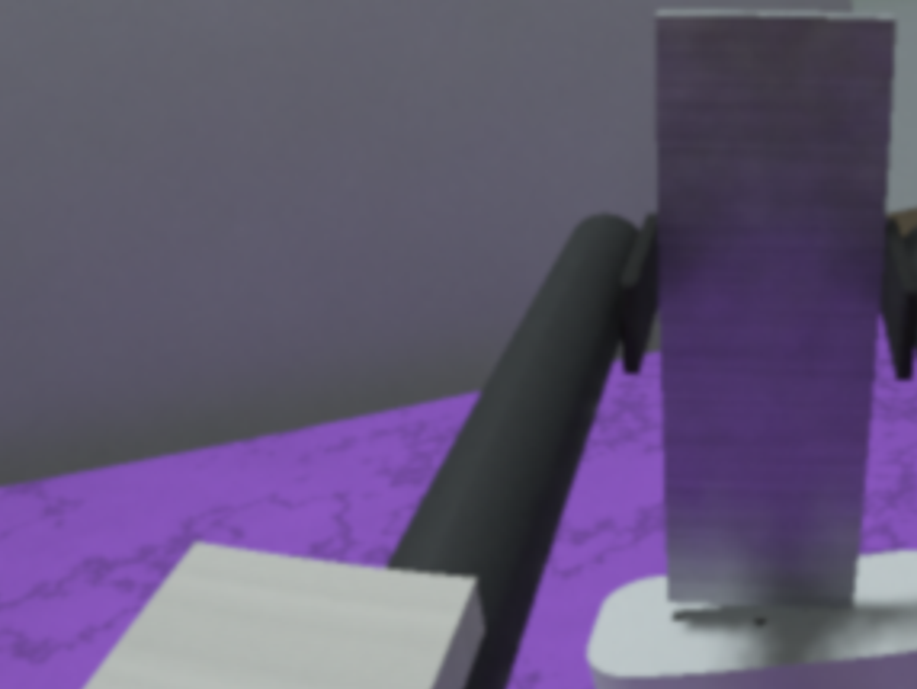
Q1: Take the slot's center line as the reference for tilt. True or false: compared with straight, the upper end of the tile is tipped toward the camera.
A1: True
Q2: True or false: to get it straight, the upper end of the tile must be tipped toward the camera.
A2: False
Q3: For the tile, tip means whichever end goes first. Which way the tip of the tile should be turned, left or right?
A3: It should be turned to the right.
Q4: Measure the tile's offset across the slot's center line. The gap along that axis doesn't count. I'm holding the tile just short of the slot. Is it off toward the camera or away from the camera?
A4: It's off toward the camera.
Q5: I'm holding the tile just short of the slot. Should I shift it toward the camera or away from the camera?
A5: I should shift it away from the camera.
